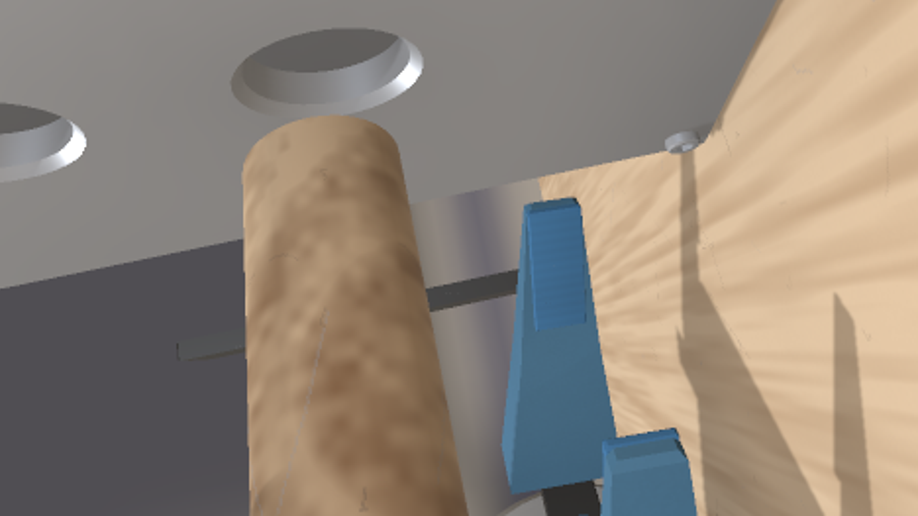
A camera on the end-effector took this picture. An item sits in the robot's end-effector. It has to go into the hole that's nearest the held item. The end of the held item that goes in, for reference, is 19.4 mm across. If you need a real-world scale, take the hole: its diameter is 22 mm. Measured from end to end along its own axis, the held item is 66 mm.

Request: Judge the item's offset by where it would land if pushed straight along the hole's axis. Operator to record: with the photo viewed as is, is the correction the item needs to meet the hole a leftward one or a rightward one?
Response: Rightward

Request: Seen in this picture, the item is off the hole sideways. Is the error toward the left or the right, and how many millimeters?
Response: Toward the left, 2 mm

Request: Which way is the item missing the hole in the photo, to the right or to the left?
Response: It's missing it to the left.

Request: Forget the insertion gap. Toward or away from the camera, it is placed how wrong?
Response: Too far away from the camera

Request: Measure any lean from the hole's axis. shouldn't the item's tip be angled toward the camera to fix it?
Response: yes

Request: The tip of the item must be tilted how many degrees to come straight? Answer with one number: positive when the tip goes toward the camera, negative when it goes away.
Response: +16°

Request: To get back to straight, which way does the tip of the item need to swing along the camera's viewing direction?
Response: Toward the camera
